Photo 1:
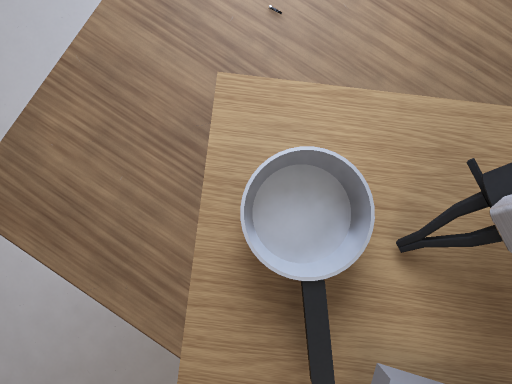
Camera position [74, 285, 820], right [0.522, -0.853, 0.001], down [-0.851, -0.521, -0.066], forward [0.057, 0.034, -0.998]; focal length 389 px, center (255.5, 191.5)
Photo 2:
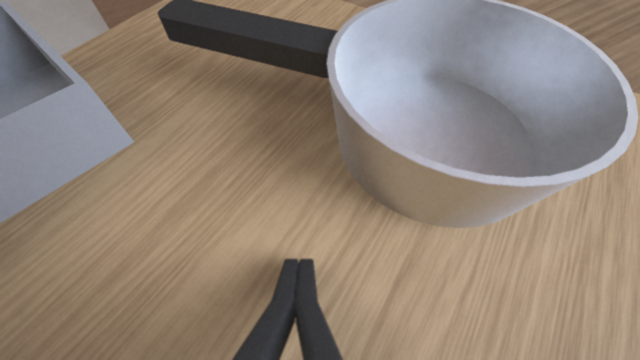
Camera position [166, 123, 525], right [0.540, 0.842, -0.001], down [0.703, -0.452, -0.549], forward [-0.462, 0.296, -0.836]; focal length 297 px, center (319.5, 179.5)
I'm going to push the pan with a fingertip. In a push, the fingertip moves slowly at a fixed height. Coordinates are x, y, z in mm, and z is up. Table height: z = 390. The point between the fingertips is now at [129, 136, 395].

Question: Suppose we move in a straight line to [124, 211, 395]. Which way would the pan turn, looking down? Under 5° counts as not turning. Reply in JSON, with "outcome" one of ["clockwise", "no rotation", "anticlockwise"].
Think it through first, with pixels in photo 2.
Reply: The push goes from [299, 270] to [418, 182].
In photo 2, it goes mostly right.
The center of mass is at [432, 112]. Projected to the push's height, it's at [424, 129].
The push's line passes below the center of mass.
Pushing right, below the center of mass, turns it counterclockwise.
Answer: {"outcome": "anticlockwise"}
